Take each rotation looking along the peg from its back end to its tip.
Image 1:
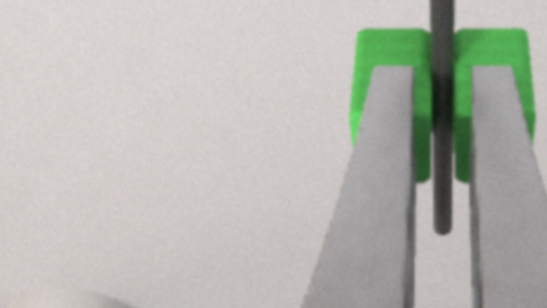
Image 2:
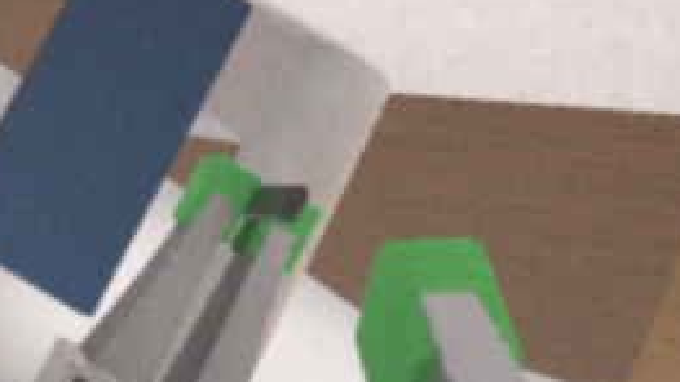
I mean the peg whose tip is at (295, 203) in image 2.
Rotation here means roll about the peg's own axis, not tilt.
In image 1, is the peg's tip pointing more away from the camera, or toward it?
Away
